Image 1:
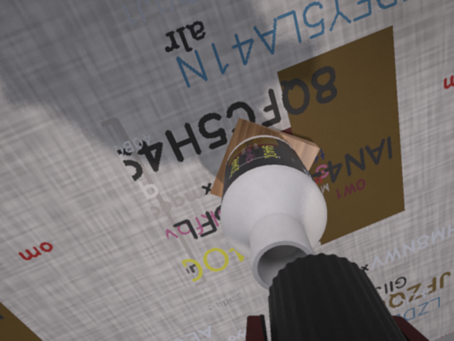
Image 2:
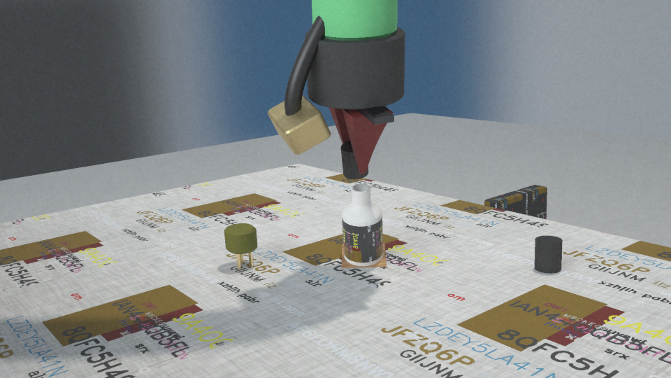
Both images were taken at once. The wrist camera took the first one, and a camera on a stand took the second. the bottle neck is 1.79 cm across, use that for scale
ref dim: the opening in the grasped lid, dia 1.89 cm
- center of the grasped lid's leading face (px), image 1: (319, 298)
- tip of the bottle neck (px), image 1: (284, 267)
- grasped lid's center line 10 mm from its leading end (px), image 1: (331, 334)
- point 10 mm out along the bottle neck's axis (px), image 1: (290, 295)
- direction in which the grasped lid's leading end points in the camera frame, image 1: [0.08, -0.29, 0.95]
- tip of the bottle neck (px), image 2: (360, 187)
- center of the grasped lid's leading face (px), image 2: (355, 173)
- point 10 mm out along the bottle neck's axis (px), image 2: (360, 178)
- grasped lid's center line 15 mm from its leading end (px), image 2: (354, 158)
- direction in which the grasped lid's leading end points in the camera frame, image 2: [0.09, 0.85, 0.52]
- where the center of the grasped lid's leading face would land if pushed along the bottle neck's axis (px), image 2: (356, 185)
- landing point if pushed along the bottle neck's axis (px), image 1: (307, 262)

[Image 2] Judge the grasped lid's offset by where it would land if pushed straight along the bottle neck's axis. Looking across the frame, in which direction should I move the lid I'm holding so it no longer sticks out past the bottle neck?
To the right.

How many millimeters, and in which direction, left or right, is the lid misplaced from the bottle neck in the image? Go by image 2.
3.9 mm, left

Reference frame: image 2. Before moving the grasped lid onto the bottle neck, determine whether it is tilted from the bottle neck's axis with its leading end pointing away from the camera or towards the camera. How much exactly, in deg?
away, 4°

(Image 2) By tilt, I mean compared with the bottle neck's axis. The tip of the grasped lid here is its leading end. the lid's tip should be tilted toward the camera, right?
yes

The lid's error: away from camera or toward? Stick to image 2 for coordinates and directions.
Away from the camera.

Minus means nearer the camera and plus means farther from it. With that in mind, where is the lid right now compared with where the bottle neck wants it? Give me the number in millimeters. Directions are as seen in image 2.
+5.1 mm

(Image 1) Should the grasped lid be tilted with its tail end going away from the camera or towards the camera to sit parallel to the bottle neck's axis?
away

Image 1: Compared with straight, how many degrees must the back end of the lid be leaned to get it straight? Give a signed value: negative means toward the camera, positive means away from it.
+4°

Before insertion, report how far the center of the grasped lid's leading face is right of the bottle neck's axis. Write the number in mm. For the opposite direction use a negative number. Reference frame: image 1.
6.5

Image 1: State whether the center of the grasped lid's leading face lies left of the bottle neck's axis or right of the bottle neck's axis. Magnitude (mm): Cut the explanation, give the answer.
right, 6.5 mm
